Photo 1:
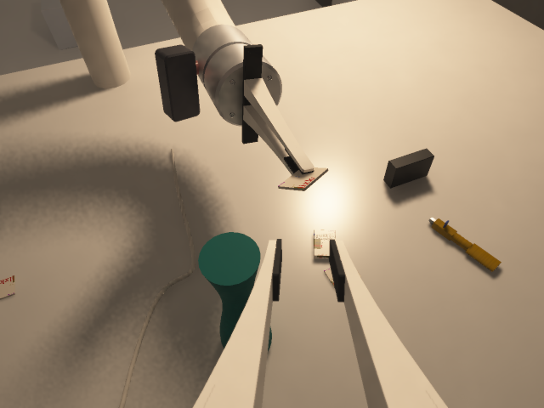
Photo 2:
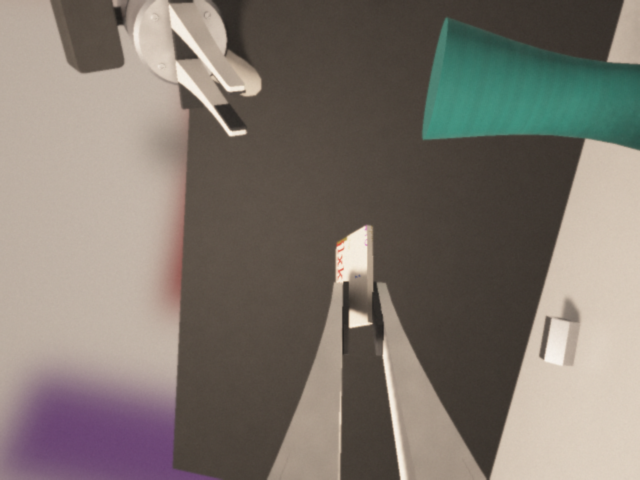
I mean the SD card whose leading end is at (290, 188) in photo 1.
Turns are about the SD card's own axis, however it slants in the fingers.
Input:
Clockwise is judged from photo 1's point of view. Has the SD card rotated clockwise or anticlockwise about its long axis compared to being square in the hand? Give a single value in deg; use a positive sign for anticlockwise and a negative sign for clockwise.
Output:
+25
